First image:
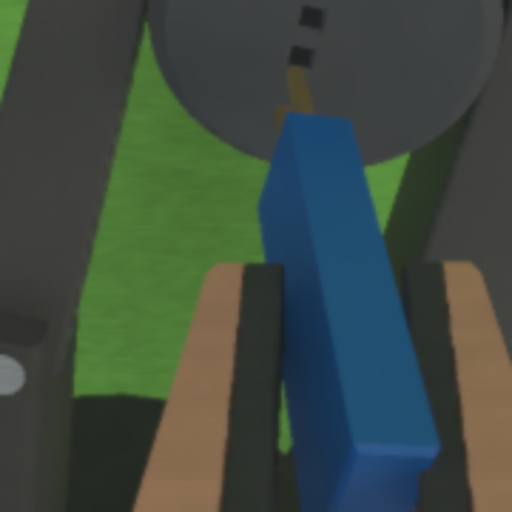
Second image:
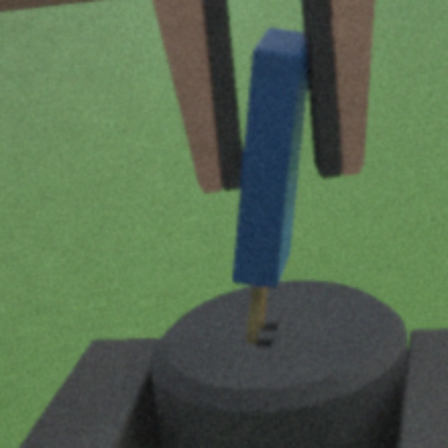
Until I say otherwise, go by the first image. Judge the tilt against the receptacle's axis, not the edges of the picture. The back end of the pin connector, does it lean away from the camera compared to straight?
Yes

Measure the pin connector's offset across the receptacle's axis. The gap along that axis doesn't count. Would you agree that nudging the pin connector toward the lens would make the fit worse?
No

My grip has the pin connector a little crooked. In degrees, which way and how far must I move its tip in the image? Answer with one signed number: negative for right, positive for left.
-10°

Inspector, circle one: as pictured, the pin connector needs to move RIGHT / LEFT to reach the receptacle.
Right

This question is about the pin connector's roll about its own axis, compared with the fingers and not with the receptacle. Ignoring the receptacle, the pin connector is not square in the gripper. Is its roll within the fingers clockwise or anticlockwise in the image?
Clockwise
